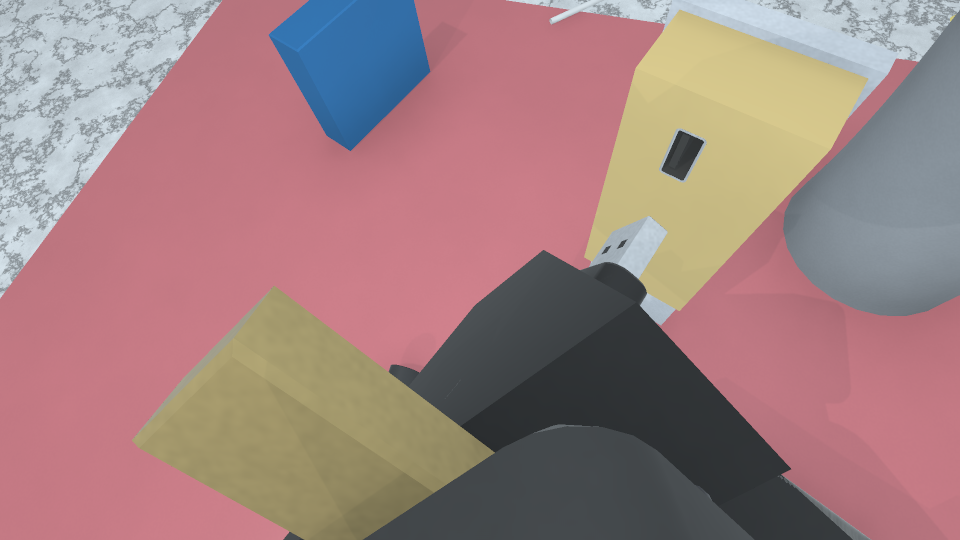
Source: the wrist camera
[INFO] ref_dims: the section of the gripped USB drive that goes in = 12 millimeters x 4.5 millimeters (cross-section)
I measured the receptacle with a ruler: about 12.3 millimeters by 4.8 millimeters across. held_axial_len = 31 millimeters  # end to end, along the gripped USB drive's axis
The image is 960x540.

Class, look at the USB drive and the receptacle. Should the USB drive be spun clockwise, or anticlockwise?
anticlockwise

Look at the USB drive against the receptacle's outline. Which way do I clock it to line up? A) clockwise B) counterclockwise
B

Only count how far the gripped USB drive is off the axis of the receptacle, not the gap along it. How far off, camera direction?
2.4 mm too far from the camera.

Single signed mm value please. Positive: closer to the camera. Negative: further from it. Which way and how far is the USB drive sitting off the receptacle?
-2.4

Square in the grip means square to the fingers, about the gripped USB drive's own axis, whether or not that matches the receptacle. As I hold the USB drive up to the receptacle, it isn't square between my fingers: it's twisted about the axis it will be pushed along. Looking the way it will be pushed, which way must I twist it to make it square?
Clockwise

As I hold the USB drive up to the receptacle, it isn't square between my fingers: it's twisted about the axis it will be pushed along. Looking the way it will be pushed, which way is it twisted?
Counterclockwise

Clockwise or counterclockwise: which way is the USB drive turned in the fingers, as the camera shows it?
counterclockwise
